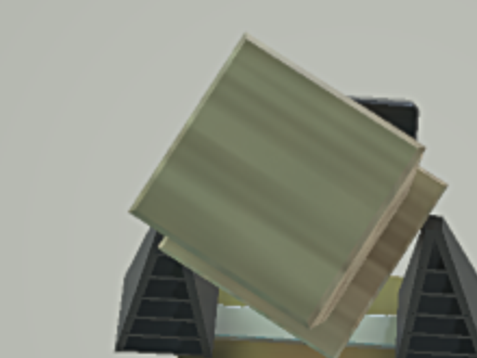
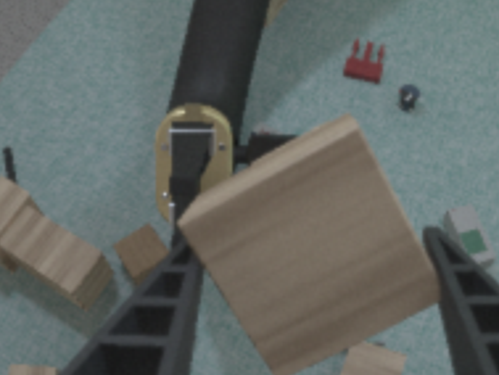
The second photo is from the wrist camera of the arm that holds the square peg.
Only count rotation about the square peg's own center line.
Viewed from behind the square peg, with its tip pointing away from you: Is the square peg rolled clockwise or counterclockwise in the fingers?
counterclockwise

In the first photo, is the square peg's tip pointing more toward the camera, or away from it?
toward
